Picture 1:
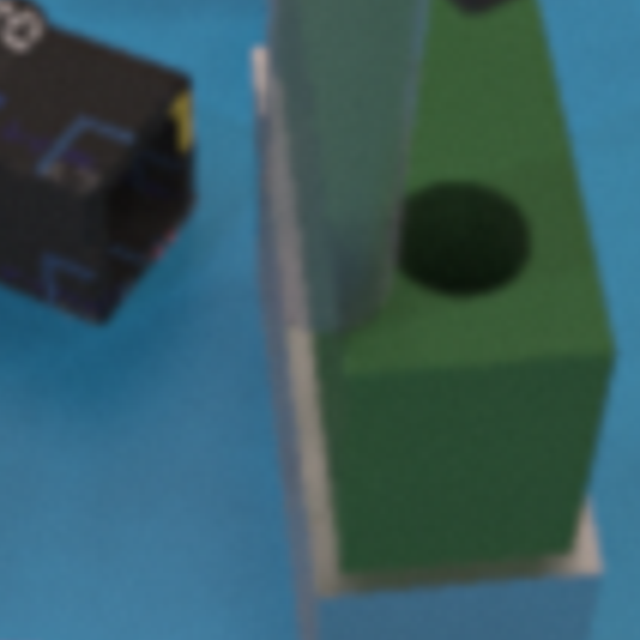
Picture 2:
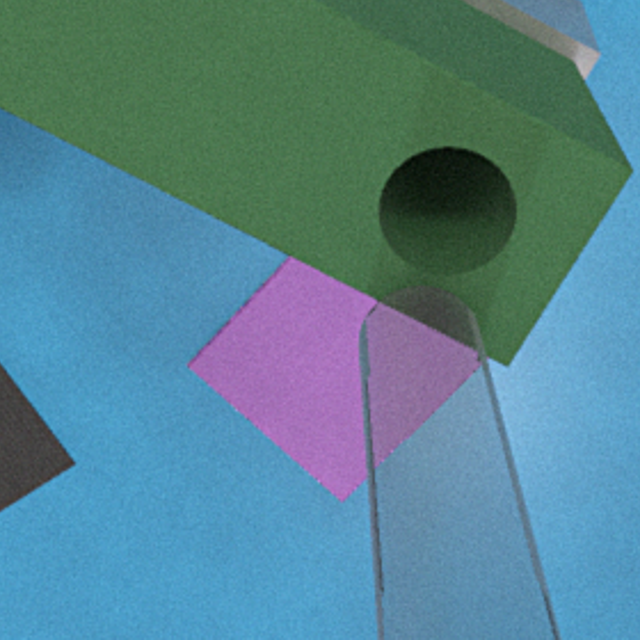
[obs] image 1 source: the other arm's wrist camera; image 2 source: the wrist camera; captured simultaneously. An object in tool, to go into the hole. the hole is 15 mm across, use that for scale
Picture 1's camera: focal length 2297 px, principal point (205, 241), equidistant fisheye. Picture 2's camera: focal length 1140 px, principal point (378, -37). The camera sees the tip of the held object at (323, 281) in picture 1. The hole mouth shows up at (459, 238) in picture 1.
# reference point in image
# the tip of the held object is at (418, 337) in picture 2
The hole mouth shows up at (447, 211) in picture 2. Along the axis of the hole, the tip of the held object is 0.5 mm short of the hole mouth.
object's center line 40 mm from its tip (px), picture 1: (345, 25)
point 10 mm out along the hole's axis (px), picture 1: (465, 176)
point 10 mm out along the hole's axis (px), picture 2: (452, 254)
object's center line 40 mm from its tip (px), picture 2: (464, 616)
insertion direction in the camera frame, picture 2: [0.01, -0.21, 0.98]
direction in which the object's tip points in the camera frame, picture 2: [-0.05, -0.21, 0.98]
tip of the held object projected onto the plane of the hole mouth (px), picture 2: (418, 335)
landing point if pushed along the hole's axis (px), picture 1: (323, 284)

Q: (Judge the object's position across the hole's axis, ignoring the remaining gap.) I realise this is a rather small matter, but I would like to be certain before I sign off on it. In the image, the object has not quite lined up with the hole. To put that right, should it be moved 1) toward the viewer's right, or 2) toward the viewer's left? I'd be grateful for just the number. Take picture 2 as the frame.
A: 1

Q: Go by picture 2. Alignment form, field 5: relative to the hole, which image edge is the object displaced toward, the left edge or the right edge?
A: Left edge

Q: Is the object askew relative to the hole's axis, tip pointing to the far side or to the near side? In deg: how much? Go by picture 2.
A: 0°

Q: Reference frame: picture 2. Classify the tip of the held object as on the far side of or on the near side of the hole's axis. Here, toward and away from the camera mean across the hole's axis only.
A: far side

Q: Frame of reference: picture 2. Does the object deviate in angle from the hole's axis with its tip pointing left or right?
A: left

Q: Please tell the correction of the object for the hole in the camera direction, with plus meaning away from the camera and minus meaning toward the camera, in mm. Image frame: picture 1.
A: +6.9 mm

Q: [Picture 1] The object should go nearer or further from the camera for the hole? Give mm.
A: Further, 6.9 mm.
